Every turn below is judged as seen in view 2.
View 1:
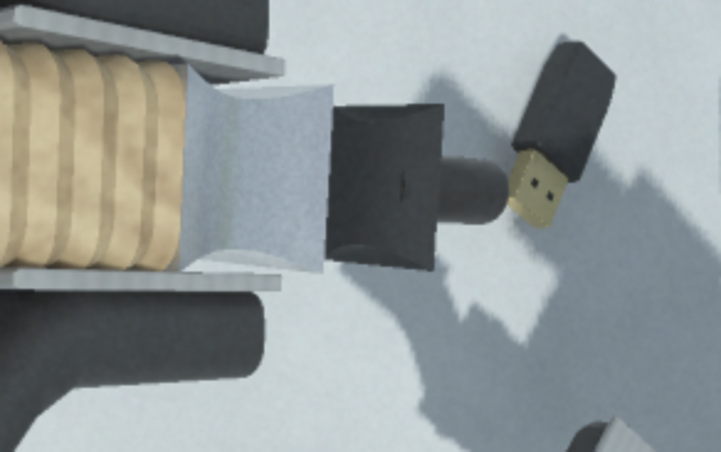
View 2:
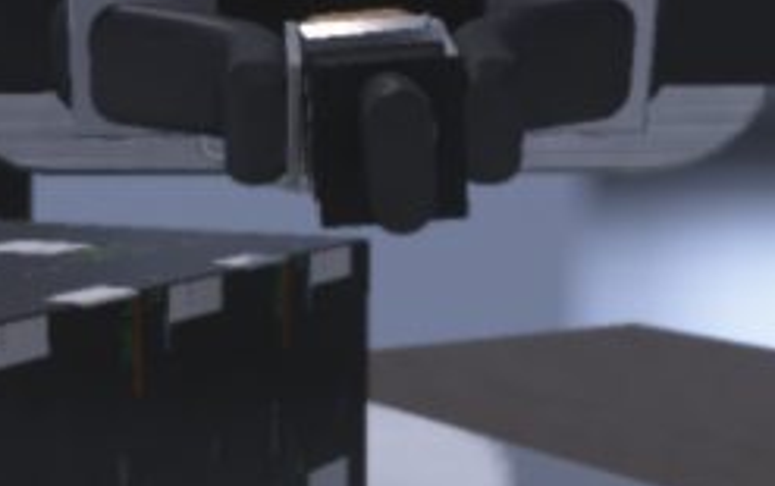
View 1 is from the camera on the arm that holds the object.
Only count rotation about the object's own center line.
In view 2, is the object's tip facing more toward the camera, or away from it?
toward
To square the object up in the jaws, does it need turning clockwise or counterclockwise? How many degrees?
4° clockwise
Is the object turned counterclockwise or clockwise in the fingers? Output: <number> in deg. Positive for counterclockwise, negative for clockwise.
4
